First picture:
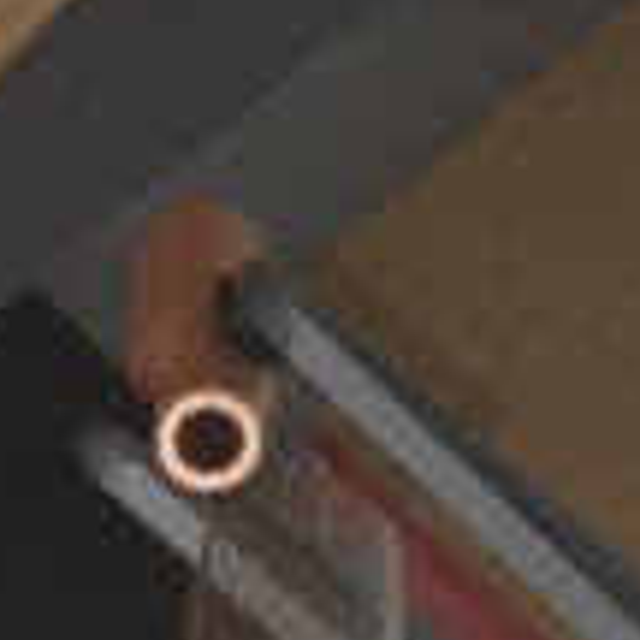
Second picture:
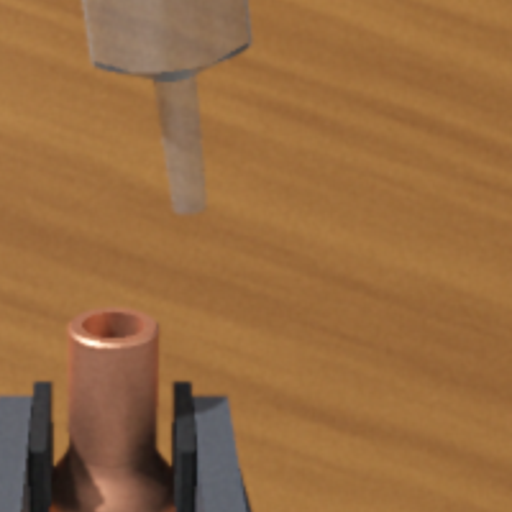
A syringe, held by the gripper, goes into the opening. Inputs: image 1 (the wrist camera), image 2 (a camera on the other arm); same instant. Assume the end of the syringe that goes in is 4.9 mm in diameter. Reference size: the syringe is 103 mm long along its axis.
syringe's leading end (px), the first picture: (307, 468)
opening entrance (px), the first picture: (209, 441)
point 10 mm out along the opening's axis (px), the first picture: (210, 474)
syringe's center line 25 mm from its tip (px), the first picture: (297, 597)
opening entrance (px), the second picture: (113, 324)
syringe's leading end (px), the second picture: (190, 208)
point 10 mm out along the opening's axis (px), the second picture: (113, 250)
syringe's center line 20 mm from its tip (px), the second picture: (170, 42)
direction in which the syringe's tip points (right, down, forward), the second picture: [0.13, 0.92, 0.37]
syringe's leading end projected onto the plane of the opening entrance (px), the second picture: (186, 340)
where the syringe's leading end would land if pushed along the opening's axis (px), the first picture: (297, 410)

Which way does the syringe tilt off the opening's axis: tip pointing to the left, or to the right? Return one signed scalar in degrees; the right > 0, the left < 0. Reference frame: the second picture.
7.8

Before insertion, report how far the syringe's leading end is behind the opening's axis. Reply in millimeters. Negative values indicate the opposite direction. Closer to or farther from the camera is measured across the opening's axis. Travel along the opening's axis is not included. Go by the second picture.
-4.2

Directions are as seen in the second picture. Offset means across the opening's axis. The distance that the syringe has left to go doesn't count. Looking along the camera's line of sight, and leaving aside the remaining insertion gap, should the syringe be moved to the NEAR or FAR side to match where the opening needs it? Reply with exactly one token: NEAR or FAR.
FAR

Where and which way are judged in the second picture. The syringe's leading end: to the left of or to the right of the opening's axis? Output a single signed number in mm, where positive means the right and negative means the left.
9.1

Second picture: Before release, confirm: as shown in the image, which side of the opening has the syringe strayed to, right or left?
Right

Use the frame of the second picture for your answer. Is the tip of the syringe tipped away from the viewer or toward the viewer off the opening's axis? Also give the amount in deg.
away, 0.4°

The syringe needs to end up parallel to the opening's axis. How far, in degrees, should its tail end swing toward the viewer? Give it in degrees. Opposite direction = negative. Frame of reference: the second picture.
-0.4

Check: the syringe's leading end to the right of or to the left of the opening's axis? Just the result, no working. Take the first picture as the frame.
right
